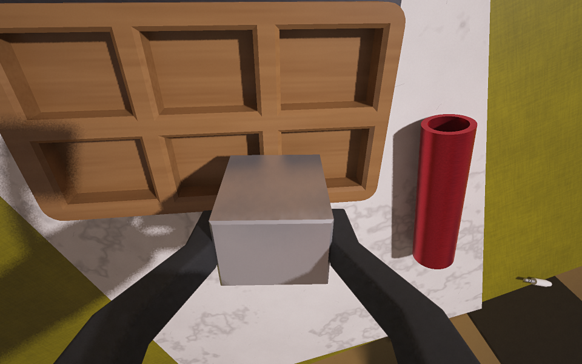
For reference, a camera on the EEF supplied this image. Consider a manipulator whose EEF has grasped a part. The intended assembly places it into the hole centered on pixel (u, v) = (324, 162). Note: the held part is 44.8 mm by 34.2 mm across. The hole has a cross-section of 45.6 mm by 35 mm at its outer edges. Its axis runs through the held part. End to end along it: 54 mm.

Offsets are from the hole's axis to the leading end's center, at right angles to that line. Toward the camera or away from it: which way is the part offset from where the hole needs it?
Away
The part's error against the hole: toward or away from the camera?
Away
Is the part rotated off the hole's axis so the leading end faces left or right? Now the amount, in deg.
Right, 5°
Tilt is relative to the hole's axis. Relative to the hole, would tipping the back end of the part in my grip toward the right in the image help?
Yes
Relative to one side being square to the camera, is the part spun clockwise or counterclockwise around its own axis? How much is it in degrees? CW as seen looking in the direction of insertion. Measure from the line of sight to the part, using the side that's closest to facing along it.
Counterclockwise, 4°
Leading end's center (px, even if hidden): (276, 182)
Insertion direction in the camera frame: [-0.11, -0.52, 0.85]
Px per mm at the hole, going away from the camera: 1.6
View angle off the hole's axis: 31°
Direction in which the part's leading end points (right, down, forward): [-0.02, -0.53, 0.85]
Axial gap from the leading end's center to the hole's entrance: 2.2 mm
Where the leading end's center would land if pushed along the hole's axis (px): (275, 180)
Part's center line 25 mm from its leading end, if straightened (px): (280, 210)
